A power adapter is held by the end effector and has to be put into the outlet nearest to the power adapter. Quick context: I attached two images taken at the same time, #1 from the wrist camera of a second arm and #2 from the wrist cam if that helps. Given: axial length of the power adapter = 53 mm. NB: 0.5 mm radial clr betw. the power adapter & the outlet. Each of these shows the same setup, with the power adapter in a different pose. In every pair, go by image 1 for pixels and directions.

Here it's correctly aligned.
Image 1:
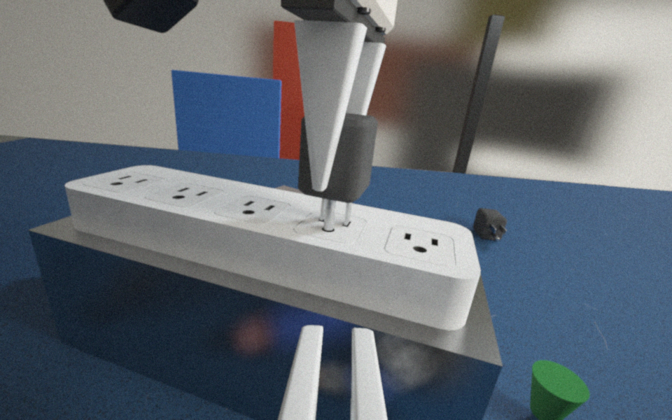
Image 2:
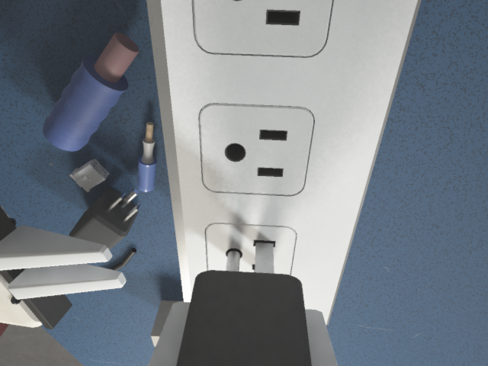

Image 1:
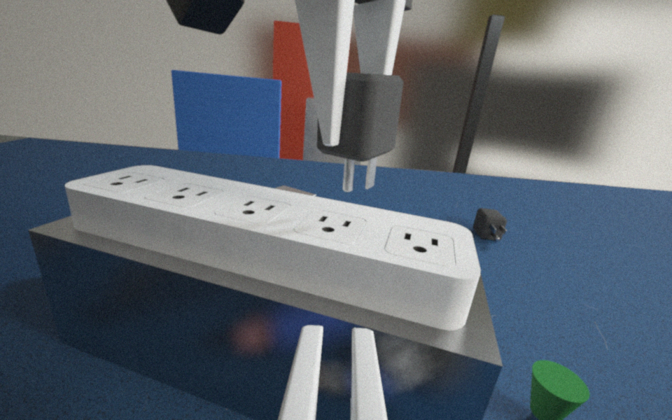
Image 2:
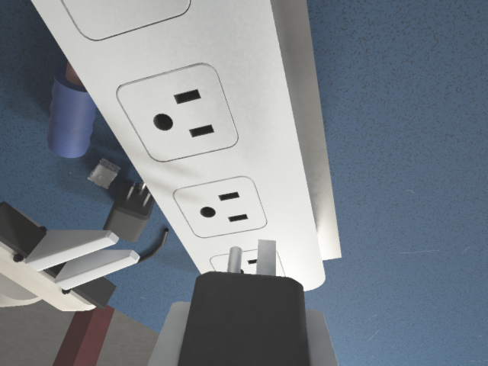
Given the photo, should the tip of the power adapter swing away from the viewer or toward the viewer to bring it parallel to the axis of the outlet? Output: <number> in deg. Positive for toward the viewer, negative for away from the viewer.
3

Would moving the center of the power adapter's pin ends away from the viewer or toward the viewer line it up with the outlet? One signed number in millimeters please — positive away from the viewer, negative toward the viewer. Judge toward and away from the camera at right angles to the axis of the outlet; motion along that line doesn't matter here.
-9.3

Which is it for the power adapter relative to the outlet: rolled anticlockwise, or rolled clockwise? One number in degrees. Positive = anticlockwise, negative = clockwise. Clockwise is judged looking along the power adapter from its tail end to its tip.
-17

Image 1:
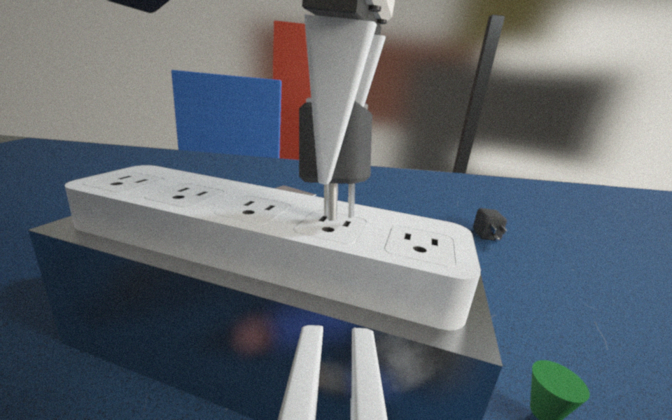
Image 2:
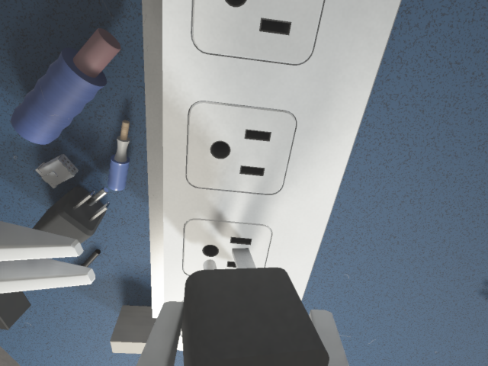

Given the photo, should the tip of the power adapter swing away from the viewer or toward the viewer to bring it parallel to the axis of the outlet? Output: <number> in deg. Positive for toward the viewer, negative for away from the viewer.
-13

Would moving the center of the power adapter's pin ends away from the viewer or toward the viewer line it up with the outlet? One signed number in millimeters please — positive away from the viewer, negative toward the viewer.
0.6

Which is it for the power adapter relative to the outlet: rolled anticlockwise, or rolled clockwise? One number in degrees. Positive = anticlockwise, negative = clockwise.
-2

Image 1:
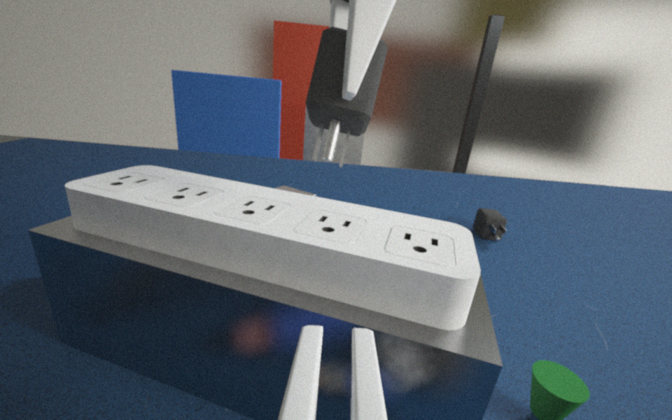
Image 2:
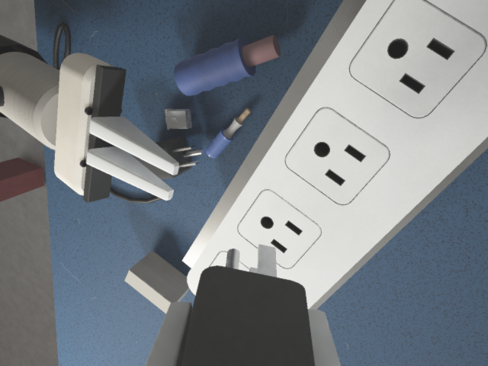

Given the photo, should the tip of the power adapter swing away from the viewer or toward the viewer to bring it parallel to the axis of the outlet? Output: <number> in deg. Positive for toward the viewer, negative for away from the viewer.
-22

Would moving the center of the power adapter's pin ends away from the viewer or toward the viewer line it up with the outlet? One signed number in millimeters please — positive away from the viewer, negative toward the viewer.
2.8

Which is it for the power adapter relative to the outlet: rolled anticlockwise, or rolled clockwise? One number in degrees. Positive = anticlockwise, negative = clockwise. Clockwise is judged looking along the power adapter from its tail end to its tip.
14

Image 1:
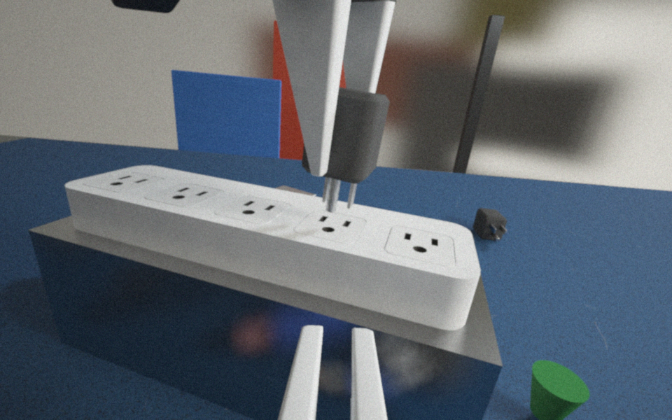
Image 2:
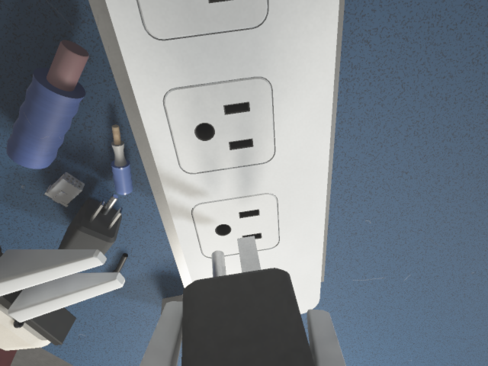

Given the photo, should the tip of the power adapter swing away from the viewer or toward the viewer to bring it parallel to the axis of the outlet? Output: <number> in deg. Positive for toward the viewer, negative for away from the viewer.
1

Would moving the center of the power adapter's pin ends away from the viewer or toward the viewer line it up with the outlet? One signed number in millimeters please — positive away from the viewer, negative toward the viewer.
3.1

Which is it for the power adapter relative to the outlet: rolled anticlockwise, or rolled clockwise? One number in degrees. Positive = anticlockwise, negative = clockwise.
0

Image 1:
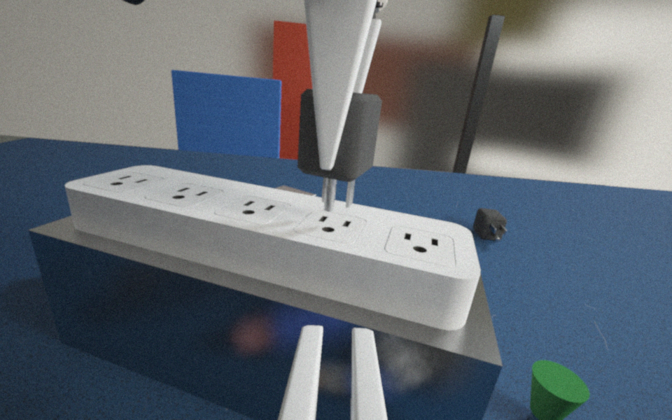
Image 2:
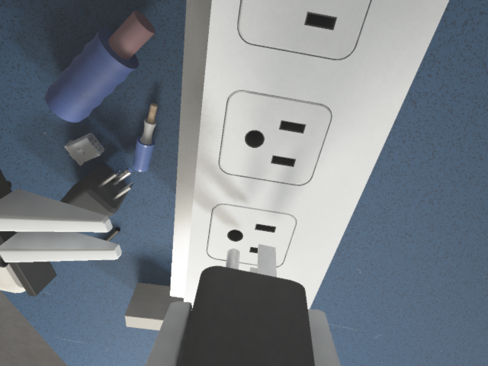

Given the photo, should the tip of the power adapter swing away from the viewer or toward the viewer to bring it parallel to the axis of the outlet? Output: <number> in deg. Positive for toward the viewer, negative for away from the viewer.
0

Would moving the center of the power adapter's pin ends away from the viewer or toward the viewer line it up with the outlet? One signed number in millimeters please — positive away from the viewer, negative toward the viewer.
-0.1

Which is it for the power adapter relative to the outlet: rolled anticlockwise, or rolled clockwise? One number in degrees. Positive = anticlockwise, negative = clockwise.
-4
